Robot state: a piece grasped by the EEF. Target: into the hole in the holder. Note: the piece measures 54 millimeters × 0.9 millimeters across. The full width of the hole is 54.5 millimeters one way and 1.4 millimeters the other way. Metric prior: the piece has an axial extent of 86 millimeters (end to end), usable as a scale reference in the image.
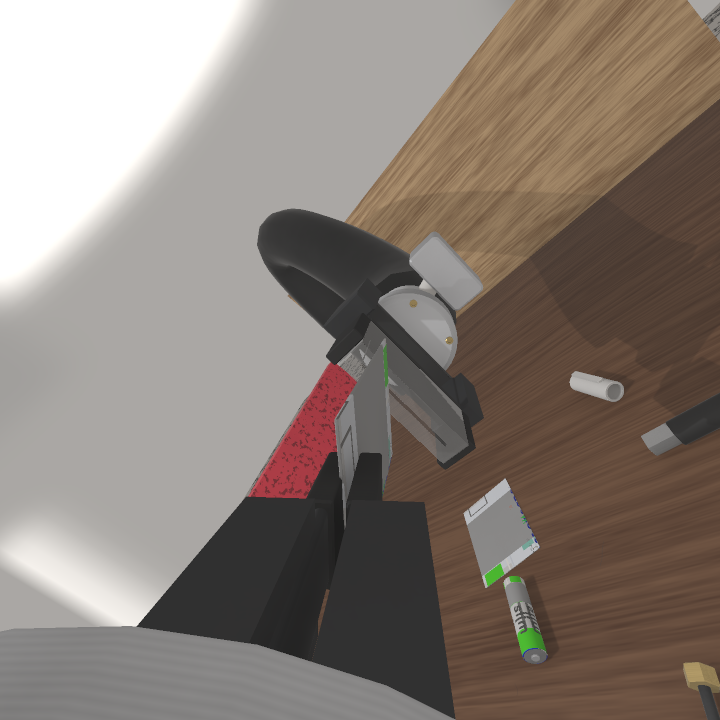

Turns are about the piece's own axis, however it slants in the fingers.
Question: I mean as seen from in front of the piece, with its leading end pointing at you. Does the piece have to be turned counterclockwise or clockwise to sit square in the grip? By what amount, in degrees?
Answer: 2.6 degrees counterclockwise

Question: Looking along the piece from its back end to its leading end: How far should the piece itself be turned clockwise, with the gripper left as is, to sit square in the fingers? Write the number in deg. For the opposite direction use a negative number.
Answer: 2.6

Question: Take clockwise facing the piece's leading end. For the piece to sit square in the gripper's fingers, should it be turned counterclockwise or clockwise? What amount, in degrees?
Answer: 2.6 degrees counterclockwise

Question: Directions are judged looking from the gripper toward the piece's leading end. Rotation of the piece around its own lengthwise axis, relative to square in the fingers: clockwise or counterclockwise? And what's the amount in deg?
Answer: 2.6 degrees counterclockwise
